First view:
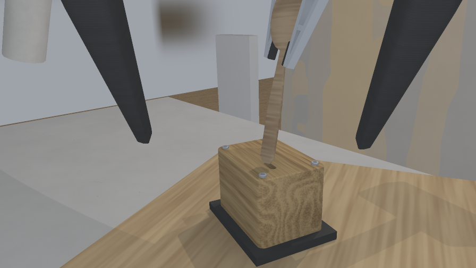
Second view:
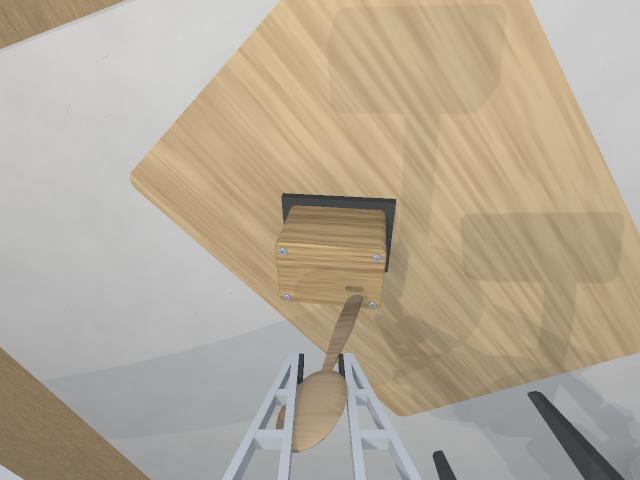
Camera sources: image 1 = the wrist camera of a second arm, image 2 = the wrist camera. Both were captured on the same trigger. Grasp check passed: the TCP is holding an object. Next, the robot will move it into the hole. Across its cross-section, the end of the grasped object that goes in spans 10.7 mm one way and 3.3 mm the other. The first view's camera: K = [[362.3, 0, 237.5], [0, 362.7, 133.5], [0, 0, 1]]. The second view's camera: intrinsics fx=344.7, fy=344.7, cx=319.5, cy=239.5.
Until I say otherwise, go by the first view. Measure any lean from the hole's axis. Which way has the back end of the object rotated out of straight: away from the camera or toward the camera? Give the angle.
Away from the camera, 15°
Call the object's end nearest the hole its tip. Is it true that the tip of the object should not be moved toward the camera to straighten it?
Yes
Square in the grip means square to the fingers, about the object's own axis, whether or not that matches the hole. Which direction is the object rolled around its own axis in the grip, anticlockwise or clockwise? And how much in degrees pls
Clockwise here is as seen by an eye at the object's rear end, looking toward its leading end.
18 degrees anticlockwise
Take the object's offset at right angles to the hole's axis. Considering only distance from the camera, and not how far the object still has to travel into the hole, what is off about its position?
It is too close to the camera
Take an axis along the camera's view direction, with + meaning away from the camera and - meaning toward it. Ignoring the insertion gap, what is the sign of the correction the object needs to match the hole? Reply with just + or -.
+
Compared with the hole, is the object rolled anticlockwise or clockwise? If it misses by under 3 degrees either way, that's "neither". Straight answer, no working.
anticlockwise
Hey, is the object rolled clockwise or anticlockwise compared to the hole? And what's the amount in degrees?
20 degrees anticlockwise
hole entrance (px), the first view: (269, 165)
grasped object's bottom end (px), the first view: (266, 162)
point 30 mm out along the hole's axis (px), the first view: (269, 121)
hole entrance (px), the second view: (354, 289)
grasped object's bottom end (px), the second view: (356, 296)
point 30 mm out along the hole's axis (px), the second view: (351, 325)
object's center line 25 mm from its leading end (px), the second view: (348, 316)
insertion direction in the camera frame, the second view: [0.14, -0.57, 0.81]
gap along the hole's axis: 3.1 mm
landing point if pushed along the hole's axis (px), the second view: (356, 293)
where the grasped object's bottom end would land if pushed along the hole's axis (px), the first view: (266, 167)
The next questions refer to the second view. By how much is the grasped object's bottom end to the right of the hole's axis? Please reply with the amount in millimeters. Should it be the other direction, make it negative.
1.3
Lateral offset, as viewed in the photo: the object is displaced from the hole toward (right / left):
Right
